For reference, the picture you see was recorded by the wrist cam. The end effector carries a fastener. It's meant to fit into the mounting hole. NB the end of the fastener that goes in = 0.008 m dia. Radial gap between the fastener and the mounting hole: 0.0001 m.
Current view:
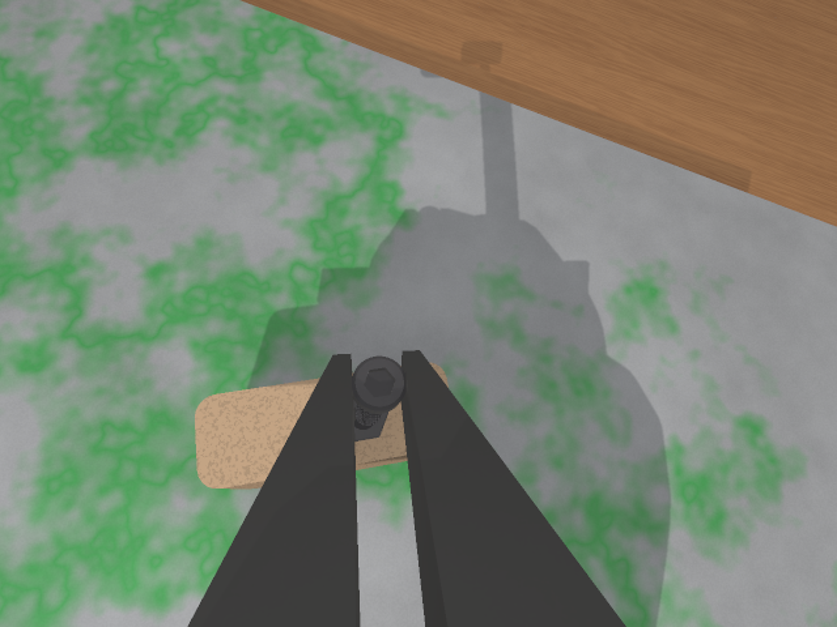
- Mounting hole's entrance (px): (363, 416)
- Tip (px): (367, 413)
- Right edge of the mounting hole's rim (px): (376, 417)
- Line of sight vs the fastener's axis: 9°
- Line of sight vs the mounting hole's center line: 7°
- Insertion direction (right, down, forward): [-0.10, 0.32, 0.94]
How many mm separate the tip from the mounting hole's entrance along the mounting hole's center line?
Can't tell exactly from nearly end-on: probably 2 to 20 mm. A side view would help.
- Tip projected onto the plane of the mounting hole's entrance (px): (367, 416)
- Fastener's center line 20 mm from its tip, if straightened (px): (368, 403)
